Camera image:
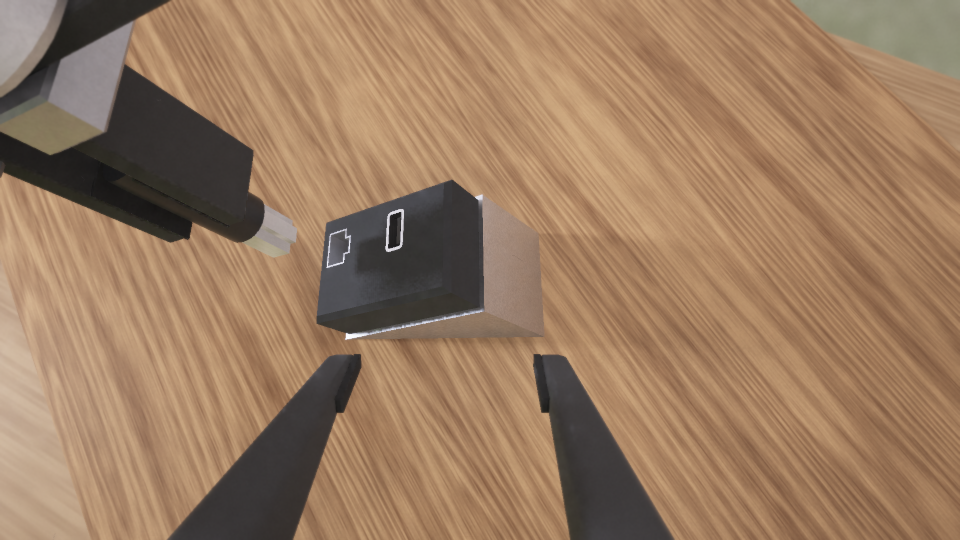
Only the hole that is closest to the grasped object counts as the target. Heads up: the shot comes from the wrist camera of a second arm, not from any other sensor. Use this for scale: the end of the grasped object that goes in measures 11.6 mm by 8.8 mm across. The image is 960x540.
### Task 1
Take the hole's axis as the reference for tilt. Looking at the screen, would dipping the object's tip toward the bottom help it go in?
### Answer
No
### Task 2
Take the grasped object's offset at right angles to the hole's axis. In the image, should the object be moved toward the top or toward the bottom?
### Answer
Top
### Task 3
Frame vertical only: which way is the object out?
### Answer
Toward the bottom
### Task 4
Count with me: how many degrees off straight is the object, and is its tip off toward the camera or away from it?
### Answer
6 degrees, away from the camera.
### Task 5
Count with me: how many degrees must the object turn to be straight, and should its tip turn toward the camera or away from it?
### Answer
6 degrees, toward the camera.
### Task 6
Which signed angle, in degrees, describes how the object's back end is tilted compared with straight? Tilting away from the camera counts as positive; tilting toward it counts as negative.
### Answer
-6°
